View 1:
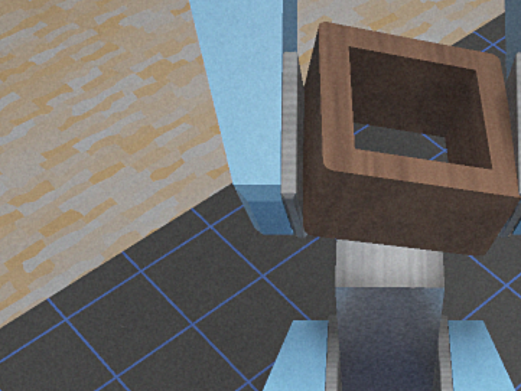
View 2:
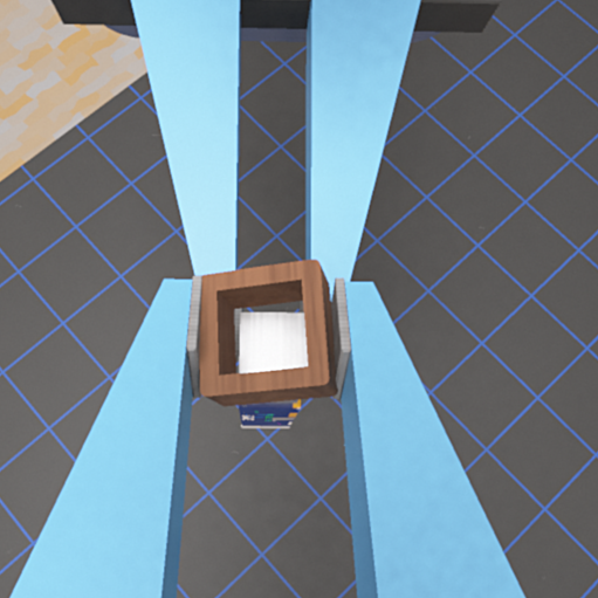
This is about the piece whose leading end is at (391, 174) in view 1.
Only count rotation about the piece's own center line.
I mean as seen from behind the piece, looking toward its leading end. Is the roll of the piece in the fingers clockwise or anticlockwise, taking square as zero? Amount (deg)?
Anticlockwise, 3.3°
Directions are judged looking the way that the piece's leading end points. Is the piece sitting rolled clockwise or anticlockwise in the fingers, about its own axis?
Anticlockwise
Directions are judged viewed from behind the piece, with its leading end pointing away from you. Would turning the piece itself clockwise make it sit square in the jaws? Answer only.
Yes
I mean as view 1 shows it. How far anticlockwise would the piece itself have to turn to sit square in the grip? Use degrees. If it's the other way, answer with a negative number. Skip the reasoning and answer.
-3.3
